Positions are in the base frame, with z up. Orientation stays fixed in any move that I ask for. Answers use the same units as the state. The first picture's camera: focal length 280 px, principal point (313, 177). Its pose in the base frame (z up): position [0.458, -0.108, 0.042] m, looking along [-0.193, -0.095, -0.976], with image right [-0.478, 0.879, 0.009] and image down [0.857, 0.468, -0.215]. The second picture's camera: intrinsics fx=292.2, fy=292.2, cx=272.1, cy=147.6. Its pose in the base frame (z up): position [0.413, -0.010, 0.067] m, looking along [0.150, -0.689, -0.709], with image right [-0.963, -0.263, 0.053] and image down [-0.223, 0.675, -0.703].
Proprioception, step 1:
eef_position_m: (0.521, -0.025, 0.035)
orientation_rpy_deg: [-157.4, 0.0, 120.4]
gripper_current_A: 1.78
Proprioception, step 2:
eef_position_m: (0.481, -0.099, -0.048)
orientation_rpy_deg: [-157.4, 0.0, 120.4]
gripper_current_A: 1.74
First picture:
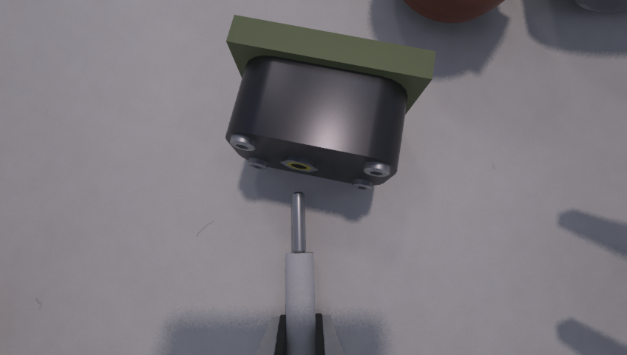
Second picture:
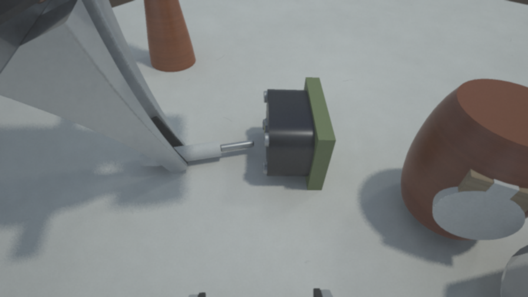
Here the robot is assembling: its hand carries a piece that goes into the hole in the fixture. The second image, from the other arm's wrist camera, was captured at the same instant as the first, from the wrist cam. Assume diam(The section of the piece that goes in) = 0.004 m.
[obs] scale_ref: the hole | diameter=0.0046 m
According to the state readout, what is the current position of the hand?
(0.481, -0.099, -0.048)

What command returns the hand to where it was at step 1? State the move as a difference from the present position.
(0.040, 0.074, 0.083)
